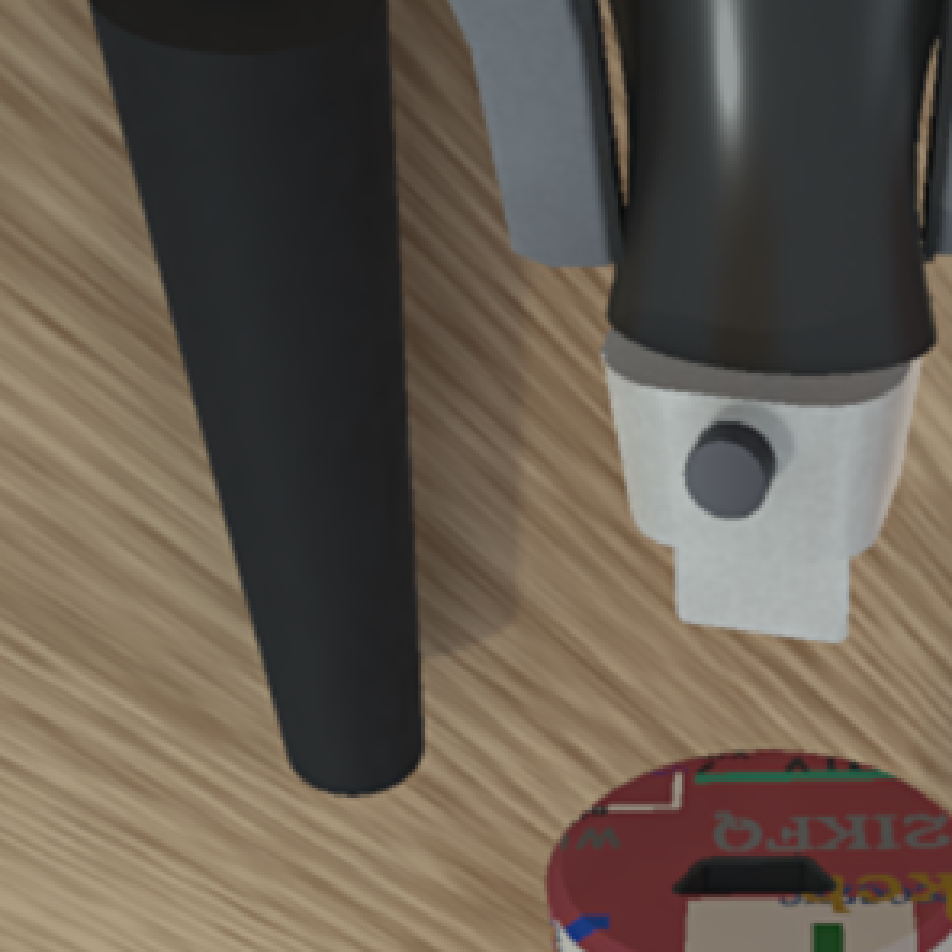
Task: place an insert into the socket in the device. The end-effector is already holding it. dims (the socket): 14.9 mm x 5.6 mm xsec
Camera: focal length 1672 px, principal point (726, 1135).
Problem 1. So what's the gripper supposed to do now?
Swing the insert's back end 9° further from the camera, pivoting on its tip. Roll it 13° anticlockwise, as seen from its back end. Move the insert 2 mm to the left and 1 mm further from the camera. Then slide it straight in.

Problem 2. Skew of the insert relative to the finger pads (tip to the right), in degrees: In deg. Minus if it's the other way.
-1

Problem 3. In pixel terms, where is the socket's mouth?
(755, 874)

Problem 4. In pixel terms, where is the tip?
(767, 615)

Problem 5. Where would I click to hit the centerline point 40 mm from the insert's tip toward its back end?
(772, 93)

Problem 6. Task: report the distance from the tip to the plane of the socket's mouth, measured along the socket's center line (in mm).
27 mm

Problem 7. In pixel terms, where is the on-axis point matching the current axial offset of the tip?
(748, 608)

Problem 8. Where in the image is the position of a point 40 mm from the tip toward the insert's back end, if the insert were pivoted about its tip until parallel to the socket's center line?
(757, 65)

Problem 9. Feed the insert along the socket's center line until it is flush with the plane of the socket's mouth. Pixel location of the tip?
(771, 882)
